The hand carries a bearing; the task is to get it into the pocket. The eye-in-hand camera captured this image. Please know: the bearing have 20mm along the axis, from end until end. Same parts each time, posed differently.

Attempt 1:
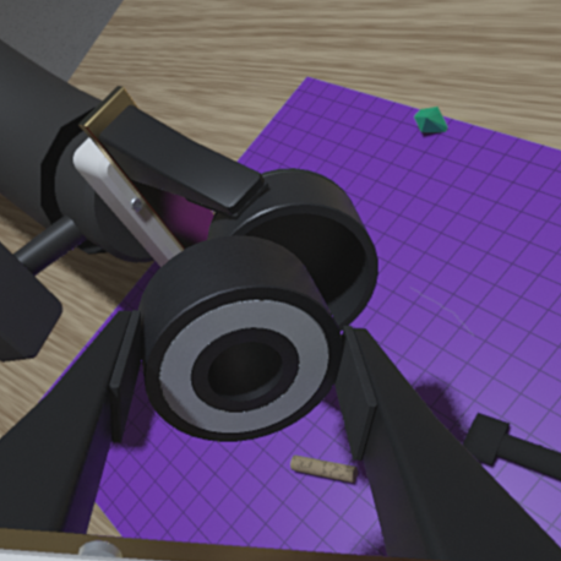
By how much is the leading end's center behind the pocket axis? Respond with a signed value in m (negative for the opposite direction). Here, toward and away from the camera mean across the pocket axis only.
-0.0139
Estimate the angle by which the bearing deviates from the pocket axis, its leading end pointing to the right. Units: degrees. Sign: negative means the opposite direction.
-7
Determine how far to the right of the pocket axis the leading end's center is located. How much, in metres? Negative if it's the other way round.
-0.0181
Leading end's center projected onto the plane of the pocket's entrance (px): (221, 253)

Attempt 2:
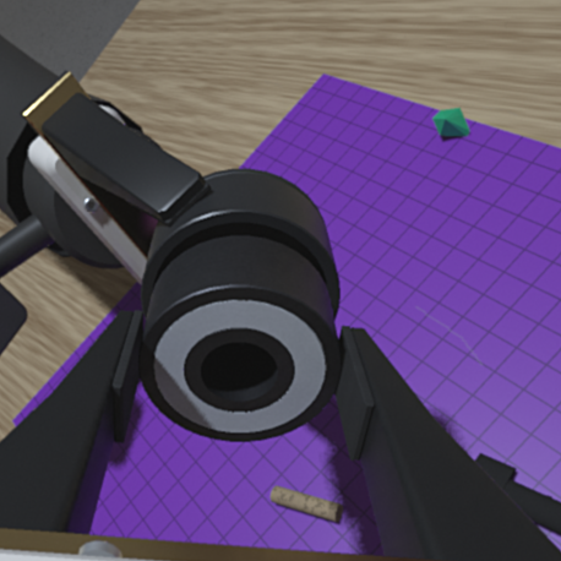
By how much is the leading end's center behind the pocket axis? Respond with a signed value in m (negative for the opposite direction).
0.0000
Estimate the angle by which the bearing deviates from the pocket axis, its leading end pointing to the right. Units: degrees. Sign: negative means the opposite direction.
0
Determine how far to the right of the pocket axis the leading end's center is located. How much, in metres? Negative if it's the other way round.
0.0000
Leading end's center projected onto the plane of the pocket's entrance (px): (239, 303)

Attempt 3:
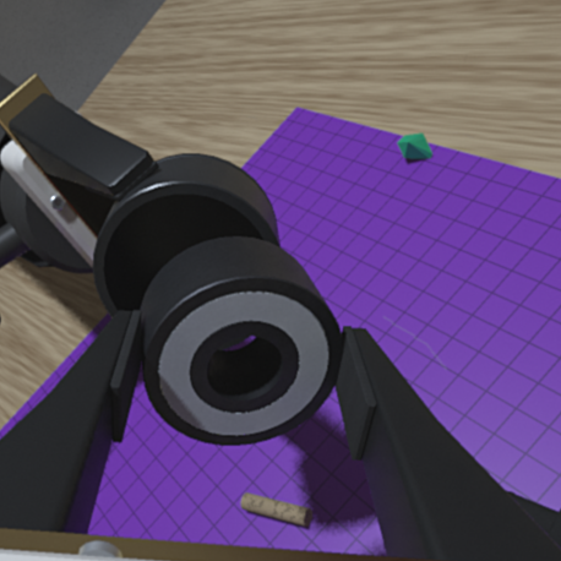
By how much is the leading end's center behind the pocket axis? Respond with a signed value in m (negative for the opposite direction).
0.0034
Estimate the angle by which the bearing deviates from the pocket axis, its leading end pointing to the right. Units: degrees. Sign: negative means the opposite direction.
-10
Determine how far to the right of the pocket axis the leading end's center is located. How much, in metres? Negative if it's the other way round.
0.0110
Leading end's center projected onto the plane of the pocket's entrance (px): (230, 292)

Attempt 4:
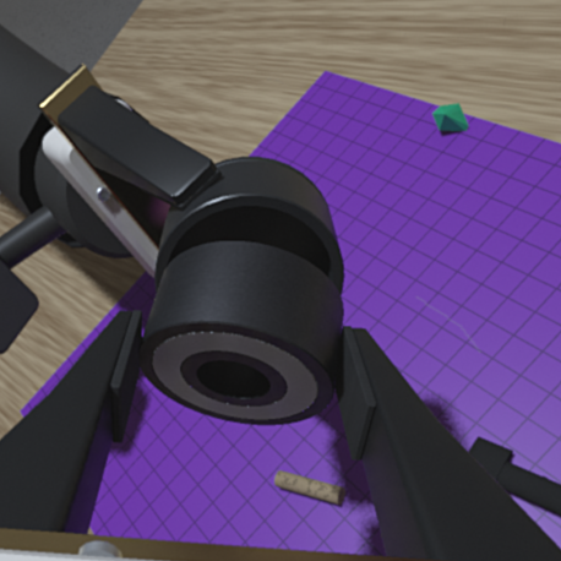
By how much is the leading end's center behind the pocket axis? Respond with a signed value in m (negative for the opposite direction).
-0.0042
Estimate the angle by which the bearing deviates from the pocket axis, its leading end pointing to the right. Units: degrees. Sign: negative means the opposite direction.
11
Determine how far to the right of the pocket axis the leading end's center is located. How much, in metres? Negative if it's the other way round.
0.0003
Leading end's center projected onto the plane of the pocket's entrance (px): (249, 269)

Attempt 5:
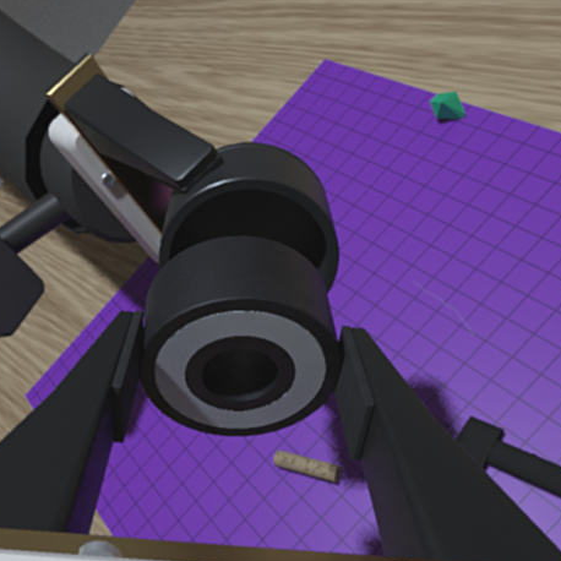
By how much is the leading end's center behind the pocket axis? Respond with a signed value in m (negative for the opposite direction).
-0.0019
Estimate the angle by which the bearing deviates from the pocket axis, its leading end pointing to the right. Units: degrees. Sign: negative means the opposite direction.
-3
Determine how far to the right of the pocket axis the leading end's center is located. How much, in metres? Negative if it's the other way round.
-0.0028
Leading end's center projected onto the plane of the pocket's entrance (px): (237, 258)

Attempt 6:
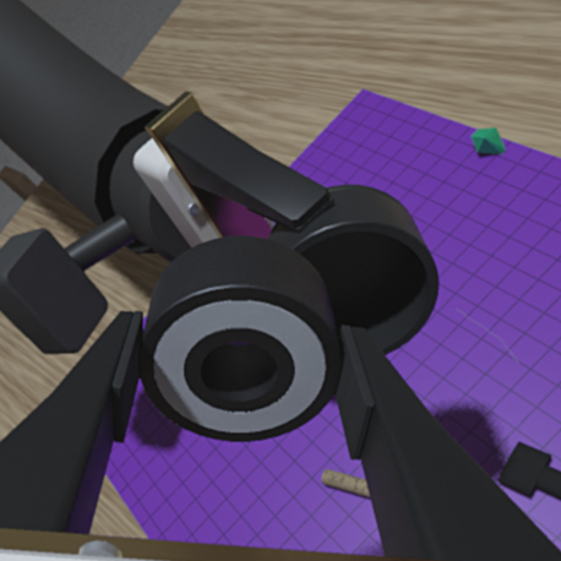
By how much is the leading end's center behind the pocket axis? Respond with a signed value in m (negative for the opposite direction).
-0.0191
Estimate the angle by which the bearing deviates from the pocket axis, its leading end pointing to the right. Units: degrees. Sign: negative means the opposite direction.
0
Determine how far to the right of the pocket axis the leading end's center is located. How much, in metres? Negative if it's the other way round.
-0.0284
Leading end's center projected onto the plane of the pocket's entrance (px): (240, 256)

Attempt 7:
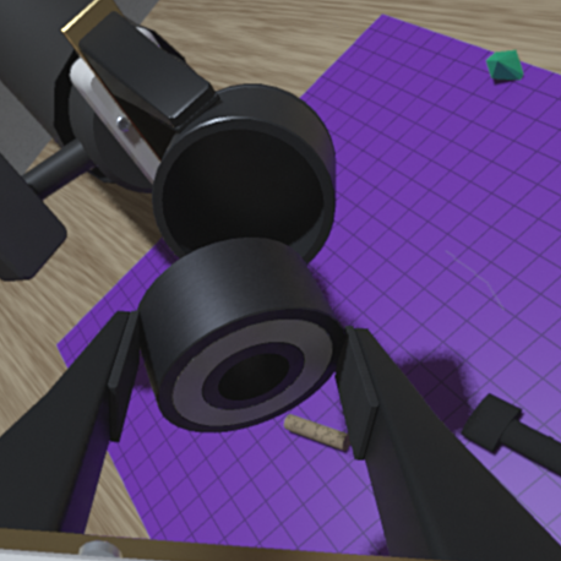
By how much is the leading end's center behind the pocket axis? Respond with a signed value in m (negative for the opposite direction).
0.0077
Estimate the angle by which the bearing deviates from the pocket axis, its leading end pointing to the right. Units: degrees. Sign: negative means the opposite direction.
-28
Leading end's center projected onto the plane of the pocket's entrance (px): (241, 237)

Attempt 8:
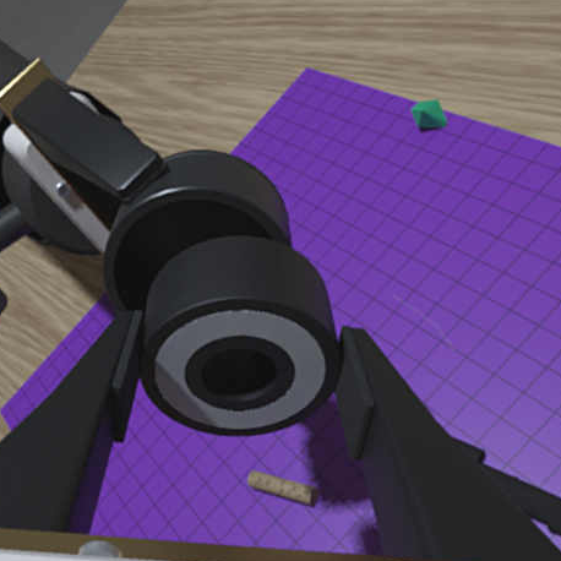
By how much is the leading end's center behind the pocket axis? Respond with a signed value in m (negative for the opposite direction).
0.0005
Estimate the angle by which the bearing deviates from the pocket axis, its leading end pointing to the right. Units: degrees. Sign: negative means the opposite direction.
-2
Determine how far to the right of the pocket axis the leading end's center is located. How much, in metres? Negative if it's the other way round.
0.0098
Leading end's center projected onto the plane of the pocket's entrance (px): (237, 284)
